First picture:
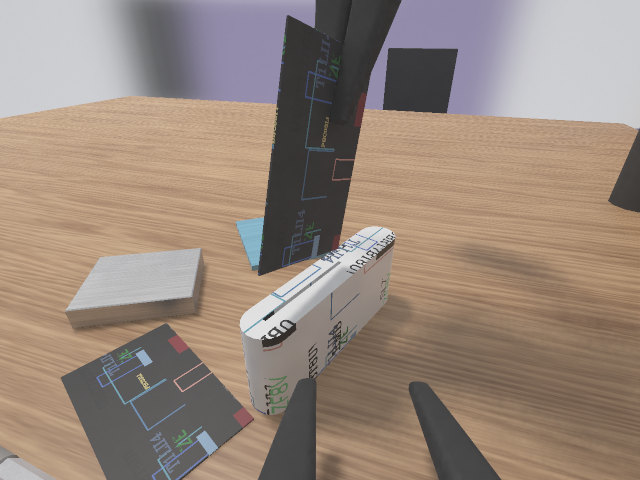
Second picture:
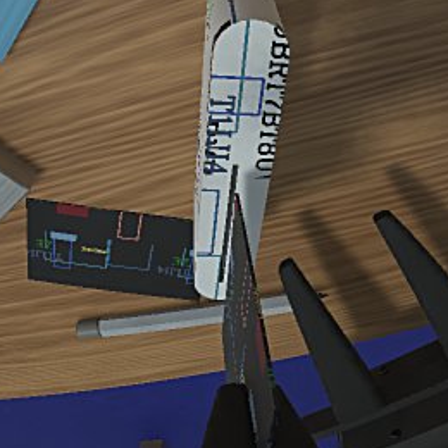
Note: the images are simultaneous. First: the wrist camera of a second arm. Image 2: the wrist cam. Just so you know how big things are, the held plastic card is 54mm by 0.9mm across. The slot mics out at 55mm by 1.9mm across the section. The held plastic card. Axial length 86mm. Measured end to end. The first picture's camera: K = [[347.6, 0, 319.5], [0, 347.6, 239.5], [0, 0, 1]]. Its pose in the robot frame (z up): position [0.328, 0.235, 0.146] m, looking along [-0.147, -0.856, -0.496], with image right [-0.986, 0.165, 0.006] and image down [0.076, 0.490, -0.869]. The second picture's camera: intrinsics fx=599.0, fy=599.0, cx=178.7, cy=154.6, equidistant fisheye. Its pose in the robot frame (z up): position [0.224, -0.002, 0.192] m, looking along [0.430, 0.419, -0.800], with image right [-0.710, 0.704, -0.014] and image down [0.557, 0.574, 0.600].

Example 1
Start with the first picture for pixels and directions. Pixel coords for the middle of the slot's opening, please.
(306, 287)
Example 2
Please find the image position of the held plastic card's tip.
(303, 260)
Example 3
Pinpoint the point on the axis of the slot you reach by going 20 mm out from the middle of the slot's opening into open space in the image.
(305, 250)
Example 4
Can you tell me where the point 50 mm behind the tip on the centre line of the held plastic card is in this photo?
(321, 143)
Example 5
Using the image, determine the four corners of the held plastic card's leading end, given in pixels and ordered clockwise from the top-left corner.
(260, 274), (335, 249), (336, 249), (261, 275)
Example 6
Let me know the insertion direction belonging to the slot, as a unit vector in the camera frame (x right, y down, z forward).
[-0.01, 0.87, 0.50]
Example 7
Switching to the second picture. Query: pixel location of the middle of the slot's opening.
(227, 229)
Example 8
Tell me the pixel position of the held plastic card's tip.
(229, 267)
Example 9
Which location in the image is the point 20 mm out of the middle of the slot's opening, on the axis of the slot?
(230, 273)
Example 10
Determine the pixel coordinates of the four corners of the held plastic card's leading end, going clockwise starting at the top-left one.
(234, 196), (237, 196), (224, 329), (221, 329)
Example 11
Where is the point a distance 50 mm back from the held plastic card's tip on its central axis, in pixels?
(243, 377)
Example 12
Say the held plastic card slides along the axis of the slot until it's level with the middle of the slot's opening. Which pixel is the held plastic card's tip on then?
(227, 233)
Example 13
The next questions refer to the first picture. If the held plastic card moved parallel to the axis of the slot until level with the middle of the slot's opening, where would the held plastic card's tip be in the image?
(304, 289)
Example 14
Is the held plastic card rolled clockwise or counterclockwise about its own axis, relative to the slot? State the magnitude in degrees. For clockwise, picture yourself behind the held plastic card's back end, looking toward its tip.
0 degrees
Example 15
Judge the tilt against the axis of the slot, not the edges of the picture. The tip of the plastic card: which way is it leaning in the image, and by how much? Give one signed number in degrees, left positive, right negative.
9°
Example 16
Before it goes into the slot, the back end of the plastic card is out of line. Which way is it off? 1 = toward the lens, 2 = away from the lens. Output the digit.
2
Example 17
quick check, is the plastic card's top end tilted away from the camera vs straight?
yes
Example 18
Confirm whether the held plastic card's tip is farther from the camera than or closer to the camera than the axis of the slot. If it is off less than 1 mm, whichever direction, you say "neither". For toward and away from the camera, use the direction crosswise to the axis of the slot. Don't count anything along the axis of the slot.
Closer
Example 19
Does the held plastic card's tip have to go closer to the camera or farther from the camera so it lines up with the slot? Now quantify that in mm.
Farther, 1.5 mm
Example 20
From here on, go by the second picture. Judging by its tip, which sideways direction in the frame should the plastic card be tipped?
Right
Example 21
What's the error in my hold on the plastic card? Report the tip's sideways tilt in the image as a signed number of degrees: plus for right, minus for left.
-2°
